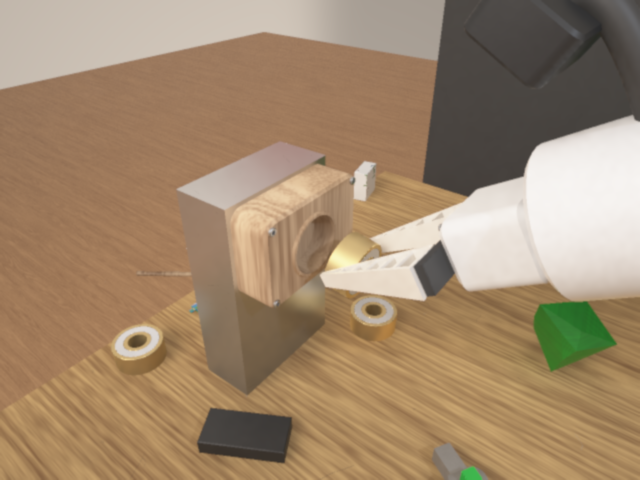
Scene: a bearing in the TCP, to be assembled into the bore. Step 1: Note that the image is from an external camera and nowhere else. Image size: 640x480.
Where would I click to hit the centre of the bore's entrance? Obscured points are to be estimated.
[316, 244]

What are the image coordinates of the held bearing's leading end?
[342, 258]

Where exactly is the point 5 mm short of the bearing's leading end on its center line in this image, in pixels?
[348, 262]

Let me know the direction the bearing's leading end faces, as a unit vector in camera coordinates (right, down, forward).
[-0.79, -0.47, 0.41]

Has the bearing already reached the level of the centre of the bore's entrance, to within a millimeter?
No

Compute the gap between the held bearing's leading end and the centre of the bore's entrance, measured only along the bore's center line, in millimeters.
15.1 mm

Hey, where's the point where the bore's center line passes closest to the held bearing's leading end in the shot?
[334, 252]

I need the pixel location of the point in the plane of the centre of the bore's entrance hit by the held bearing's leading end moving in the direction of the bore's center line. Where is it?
[324, 251]

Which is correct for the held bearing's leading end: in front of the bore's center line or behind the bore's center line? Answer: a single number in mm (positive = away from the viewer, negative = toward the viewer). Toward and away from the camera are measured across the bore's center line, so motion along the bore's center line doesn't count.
13.5

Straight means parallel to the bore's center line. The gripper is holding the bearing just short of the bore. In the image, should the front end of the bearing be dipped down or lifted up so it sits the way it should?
down

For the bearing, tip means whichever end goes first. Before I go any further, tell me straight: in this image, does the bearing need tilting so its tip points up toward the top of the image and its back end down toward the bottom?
No

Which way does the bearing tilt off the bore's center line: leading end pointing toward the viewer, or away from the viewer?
Toward

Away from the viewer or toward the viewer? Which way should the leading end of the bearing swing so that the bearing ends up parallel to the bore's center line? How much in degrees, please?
Away, 6 degrees
